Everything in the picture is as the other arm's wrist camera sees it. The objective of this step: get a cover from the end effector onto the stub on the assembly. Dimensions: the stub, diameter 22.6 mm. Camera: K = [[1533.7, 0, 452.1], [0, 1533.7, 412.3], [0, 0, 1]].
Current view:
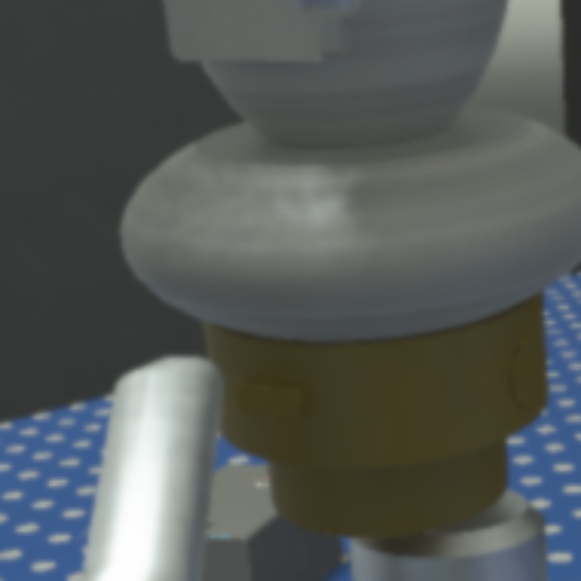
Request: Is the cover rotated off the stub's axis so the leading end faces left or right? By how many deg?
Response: 1 degree right
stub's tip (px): [446, 507]
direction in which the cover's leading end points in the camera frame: [0.07, 0.93, 0.35]
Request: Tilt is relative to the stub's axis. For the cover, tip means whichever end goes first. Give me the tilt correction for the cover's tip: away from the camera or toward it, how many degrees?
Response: Toward the camera, 6°
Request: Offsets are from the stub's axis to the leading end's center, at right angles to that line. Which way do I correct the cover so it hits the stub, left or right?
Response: right
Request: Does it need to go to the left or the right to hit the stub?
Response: right
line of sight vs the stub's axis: 72 degrees
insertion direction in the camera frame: [0.06, 0.97, 0.25]
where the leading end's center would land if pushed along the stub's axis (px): [392, 509]
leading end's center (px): [390, 488]
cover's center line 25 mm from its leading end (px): [371, 277]
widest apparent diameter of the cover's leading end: 238 px
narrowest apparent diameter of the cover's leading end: 93 px
